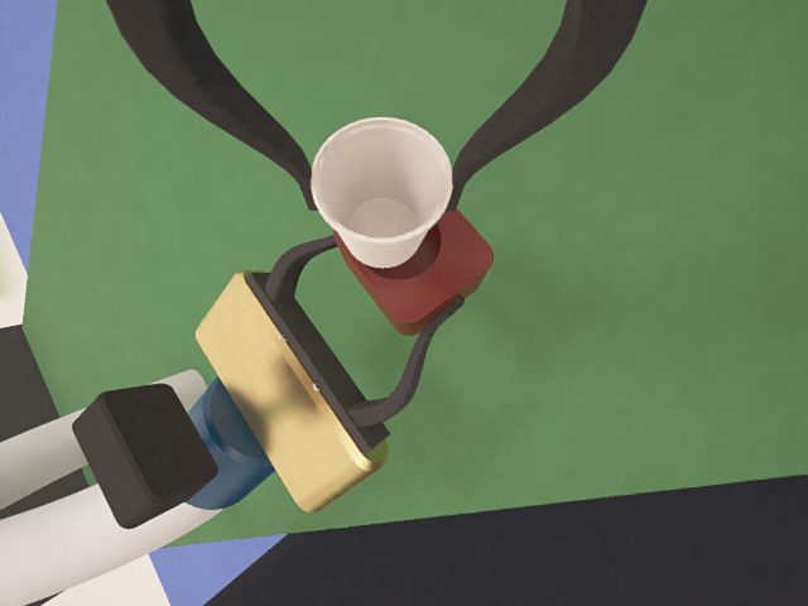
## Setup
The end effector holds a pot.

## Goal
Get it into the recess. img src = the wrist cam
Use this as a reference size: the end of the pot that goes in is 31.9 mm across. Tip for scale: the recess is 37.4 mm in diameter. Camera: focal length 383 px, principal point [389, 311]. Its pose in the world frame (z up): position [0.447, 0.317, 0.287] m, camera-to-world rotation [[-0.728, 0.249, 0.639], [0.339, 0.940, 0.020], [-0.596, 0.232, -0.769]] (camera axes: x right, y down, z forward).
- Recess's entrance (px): [398, 239]
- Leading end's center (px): [383, 231]
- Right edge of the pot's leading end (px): [421, 228]
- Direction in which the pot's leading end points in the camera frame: [-0.01, 0.25, 0.97]
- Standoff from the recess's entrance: 10.4 mm
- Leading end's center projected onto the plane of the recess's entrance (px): [384, 242]
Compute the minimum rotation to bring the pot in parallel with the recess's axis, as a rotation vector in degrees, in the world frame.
[0, 3, 1]
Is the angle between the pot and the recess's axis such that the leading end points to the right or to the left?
Left
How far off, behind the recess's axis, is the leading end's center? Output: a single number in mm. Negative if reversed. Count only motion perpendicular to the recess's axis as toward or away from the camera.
-0.6
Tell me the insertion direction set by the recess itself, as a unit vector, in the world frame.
[0.65, 0.27, -0.71]
